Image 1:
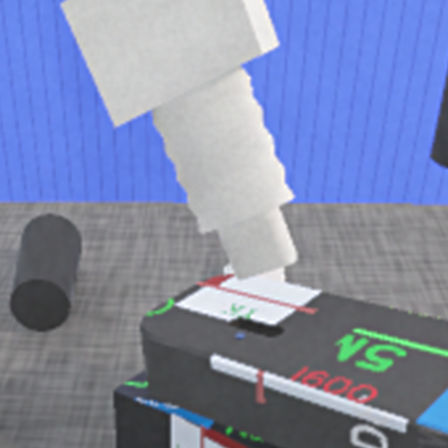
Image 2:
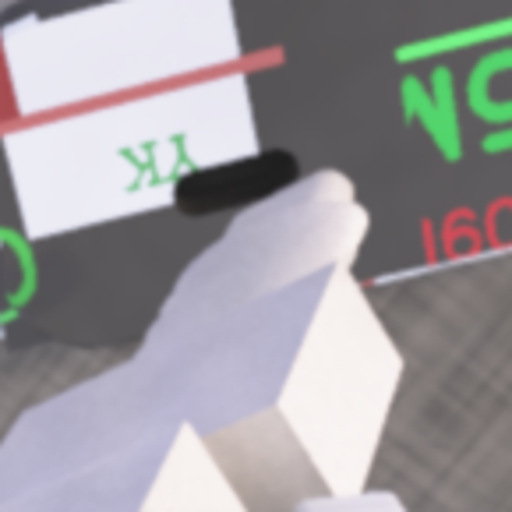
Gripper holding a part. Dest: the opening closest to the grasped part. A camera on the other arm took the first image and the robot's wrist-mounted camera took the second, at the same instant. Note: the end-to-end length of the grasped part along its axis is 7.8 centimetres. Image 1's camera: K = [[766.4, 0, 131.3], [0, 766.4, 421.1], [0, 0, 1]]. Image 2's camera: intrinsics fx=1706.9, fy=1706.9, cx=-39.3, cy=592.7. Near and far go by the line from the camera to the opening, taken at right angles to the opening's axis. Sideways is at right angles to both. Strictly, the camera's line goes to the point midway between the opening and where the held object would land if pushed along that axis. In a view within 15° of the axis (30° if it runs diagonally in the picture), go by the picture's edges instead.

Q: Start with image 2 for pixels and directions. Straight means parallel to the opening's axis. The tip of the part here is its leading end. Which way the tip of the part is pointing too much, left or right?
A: It points too much to the right.

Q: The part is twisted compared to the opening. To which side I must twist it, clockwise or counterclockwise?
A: Clockwise

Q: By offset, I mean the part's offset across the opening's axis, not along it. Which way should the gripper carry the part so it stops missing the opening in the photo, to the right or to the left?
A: It should carry it to the left.

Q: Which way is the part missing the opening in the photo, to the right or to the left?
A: It's missing it to the right.

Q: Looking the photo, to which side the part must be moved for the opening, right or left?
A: Left
